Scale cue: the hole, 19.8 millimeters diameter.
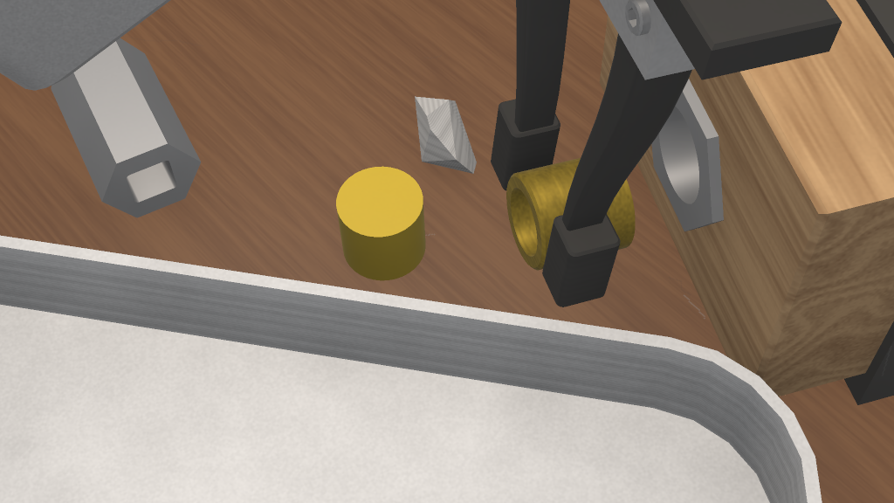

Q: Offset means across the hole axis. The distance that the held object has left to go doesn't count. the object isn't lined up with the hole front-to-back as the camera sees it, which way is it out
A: back, away from the camera

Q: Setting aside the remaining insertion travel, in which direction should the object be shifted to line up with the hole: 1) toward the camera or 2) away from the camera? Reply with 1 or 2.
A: 1

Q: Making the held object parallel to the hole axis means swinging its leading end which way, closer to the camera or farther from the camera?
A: closer

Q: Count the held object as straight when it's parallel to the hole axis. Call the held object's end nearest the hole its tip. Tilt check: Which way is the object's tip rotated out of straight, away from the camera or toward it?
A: The tip is rotated 6° away from the camera.
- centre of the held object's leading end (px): [613, 200]
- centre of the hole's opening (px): [678, 153]
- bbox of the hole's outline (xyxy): [658, 103, 699, 203]
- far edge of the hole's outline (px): [662, 158]
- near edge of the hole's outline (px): [695, 149]
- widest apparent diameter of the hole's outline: 103 px
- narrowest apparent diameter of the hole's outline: 34 px
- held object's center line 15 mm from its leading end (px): [543, 217]
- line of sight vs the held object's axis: 68°
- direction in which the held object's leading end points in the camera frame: [0.94, -0.23, 0.24]
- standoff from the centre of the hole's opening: 12 mm
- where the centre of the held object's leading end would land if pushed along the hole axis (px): [672, 185]
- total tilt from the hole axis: 6°
